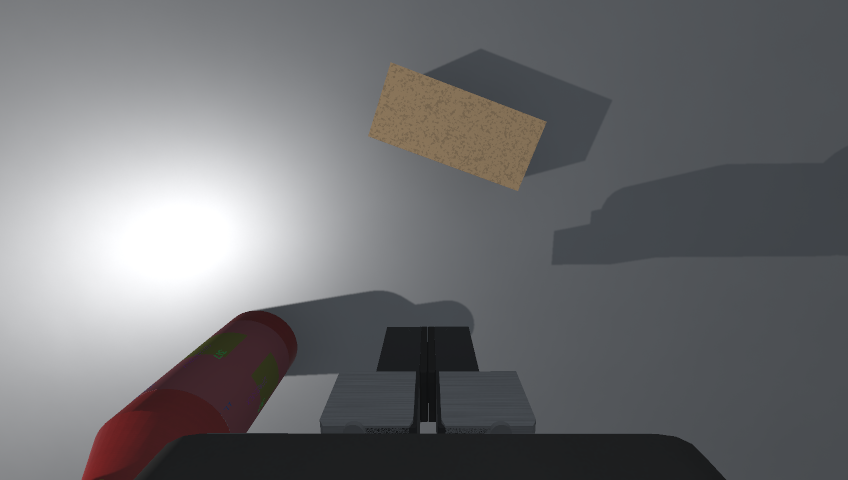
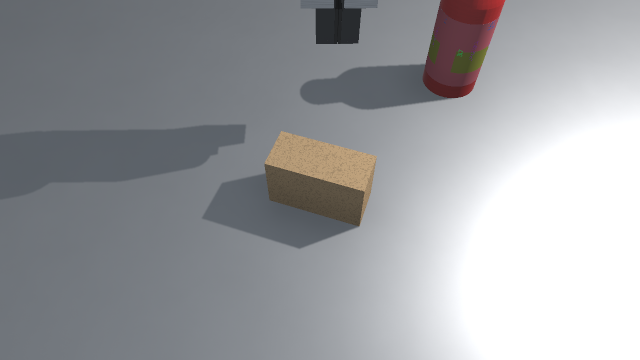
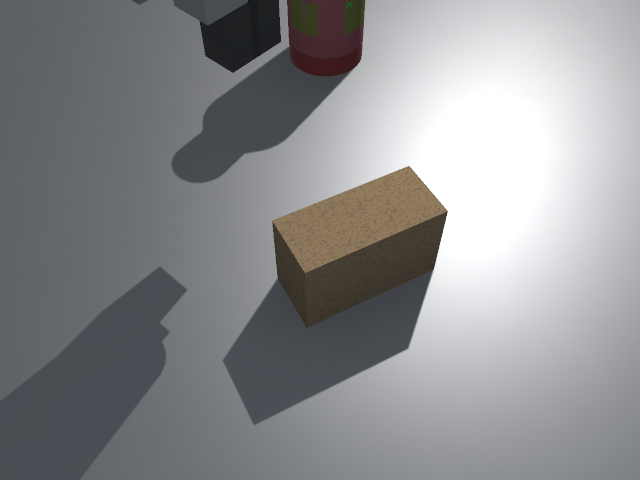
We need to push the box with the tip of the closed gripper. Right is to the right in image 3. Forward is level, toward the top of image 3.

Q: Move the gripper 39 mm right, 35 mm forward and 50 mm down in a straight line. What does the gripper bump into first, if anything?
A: Nothing
